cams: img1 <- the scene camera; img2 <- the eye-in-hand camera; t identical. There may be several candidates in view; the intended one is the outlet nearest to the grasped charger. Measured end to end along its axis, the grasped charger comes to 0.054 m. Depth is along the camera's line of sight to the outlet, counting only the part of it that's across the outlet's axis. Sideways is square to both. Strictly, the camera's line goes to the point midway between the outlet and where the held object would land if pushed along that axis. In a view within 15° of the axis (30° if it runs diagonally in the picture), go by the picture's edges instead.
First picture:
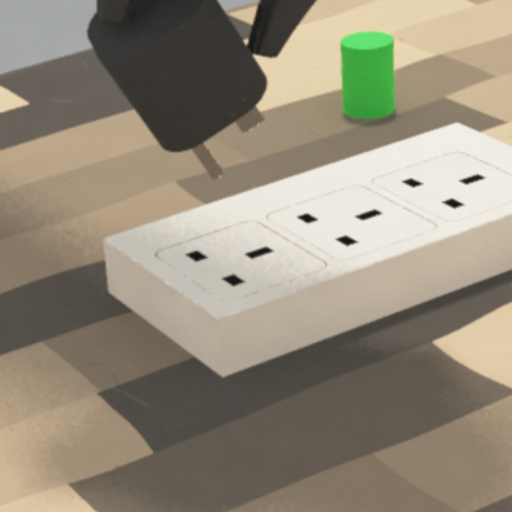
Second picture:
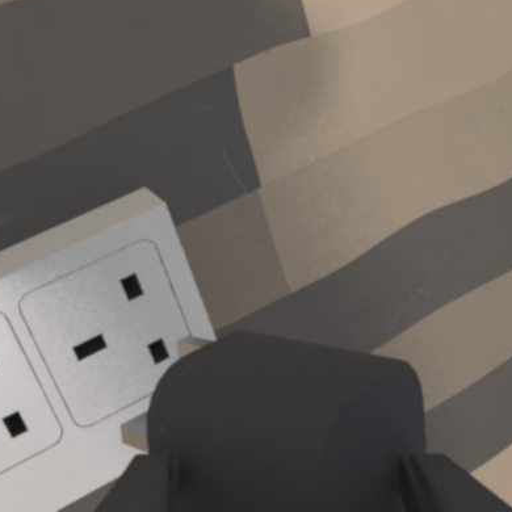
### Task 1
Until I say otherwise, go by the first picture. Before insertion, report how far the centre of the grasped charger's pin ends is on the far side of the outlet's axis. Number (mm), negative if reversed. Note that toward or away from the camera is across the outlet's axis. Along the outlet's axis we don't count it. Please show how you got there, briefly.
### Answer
The first picture: tip at [232, 138], outlet at [239, 259]
The second picture: tip at [158, 412], outlet at [114, 335]
Let g be the gap along the axis, d the offset away from the first picture's camera, and s the offset to the right in the first picture
s ≈ 0.3 mm
In the first picture it looks 37.4 mm out along the axis: 0.9 g + 0.45 d = 37.4
In the second picture it looks -0.2 mm across the axis (right is positive): -0.6 d - 0.8 s = -0.2
Solving: g = 41.6 mm, d = -0.1 mm
=> -0.1

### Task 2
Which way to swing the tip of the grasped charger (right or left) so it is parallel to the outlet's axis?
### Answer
left

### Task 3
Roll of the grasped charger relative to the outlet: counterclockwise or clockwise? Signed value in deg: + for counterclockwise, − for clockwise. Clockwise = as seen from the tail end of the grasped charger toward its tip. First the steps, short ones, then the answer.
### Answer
Across its tip, its midline runs from [201, 159] to [263, 117]
Matched to the outlet, that would run from [206, 163] to [258, 113]
So it's rolled about 18° clockwise
=> -18

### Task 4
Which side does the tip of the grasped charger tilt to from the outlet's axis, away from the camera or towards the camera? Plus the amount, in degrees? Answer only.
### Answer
15 deg away

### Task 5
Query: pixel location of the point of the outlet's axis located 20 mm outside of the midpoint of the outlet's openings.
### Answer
[236, 202]

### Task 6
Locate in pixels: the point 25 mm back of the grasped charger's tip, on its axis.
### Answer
[194, 81]

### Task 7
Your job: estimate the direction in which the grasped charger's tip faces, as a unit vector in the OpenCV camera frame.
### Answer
[0.51, 0.63, 0.58]

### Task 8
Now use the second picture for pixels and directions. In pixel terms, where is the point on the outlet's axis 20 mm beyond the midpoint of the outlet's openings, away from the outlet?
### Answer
[133, 367]

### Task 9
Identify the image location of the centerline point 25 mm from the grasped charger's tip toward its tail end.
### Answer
[245, 440]

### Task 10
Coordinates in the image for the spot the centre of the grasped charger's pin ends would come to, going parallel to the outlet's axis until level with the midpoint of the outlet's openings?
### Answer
[113, 335]

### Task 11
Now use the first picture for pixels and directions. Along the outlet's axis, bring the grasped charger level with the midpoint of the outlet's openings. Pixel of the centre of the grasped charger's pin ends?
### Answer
[240, 259]
